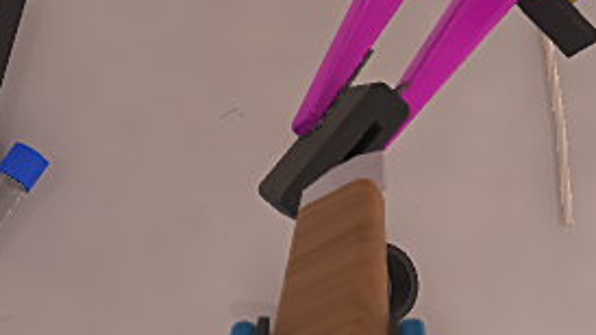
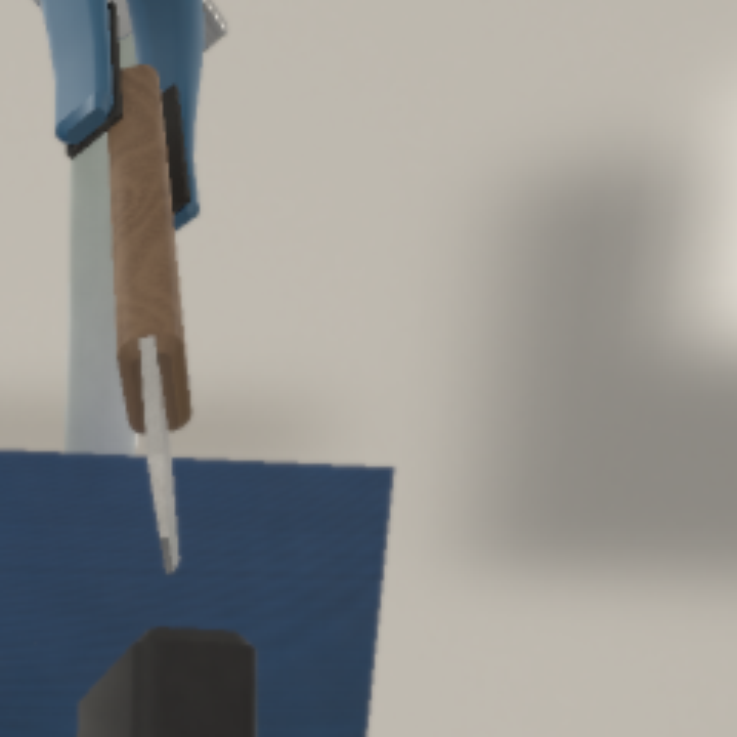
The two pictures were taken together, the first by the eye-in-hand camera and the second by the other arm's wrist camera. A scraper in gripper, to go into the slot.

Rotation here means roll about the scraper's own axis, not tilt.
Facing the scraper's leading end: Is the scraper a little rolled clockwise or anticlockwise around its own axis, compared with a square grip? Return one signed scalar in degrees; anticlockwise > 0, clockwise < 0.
-28
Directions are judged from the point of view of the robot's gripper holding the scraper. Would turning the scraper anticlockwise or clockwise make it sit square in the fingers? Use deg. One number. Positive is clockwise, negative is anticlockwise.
28
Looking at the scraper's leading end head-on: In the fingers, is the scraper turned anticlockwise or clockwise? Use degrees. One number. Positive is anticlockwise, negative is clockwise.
-28
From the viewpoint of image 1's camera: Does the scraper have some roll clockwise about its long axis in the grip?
no
